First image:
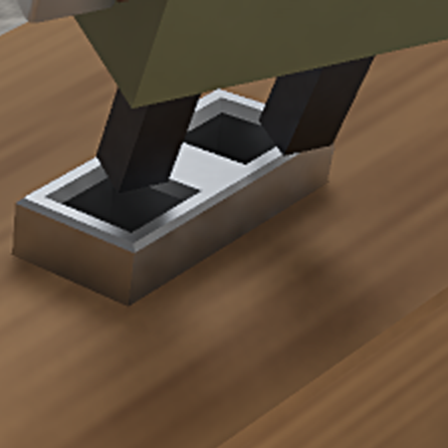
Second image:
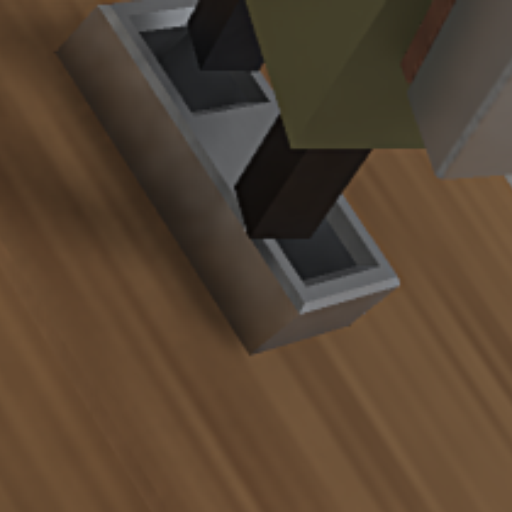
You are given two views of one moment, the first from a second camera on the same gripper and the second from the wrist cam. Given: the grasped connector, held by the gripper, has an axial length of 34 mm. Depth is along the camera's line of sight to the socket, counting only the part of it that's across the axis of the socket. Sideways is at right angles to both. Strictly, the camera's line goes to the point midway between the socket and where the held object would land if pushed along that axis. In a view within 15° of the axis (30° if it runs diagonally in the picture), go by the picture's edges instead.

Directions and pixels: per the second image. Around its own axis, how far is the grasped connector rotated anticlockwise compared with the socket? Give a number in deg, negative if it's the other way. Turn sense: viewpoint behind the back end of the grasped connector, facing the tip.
-24
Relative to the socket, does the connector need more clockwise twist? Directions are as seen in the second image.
No.
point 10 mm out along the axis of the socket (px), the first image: (197, 23)
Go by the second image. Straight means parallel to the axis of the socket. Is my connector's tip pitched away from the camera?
Yes.
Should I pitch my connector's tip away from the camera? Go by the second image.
No.
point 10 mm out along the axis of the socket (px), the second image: (379, 22)
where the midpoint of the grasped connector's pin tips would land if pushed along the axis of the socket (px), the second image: (227, 146)
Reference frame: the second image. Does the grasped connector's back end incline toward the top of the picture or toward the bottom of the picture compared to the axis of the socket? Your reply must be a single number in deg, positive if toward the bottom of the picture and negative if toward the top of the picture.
-12
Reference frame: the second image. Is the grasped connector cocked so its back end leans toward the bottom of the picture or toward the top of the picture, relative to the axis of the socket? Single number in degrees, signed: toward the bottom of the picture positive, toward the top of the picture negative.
-12
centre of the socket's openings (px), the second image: (253, 140)
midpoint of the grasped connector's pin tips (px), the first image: (213, 150)
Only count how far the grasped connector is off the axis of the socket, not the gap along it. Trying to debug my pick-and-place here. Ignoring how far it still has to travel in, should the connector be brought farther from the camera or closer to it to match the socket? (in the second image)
Farther
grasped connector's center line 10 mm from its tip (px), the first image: (260, 33)
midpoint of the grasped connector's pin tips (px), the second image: (246, 128)
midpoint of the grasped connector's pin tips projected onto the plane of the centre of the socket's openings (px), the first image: (210, 172)
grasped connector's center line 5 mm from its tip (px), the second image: (284, 66)
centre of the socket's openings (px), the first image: (178, 161)
